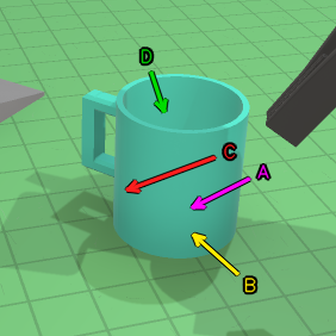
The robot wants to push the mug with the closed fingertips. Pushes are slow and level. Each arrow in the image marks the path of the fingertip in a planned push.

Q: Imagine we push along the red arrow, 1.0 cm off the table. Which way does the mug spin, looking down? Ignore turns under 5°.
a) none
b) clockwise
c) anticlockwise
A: c
